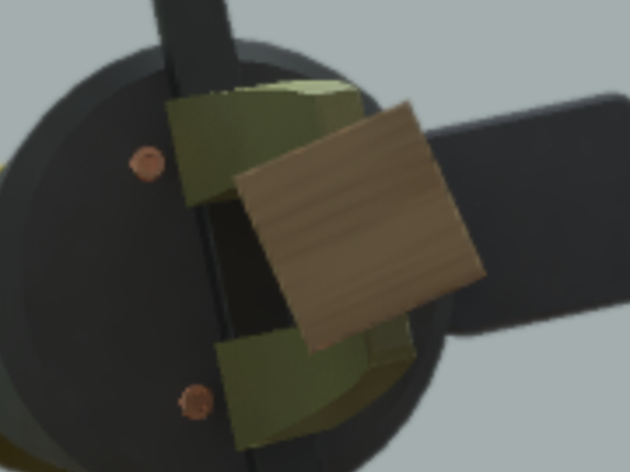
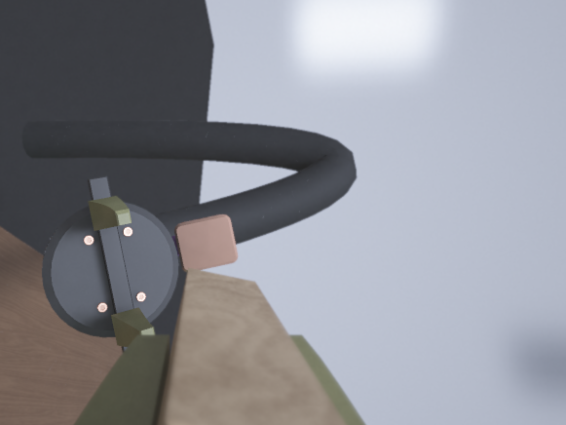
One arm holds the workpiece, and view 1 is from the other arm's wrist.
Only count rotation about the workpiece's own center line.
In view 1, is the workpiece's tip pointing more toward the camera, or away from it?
toward

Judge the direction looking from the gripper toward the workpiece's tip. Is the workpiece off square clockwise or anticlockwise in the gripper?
clockwise

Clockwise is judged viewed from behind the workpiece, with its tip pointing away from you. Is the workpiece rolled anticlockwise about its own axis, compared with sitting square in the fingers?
no

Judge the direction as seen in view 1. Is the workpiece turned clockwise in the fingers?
no

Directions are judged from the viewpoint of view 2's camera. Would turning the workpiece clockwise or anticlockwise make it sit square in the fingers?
anticlockwise
